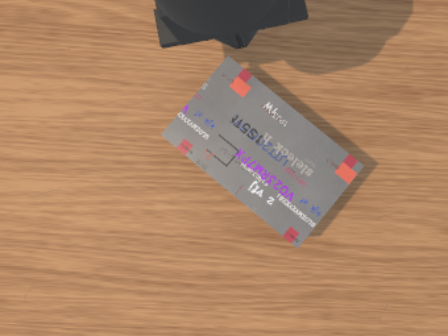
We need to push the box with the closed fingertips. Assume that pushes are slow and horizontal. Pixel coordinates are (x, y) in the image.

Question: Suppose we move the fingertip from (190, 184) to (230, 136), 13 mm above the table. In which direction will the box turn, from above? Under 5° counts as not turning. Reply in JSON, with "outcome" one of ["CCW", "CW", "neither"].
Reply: {"outcome": "CW"}
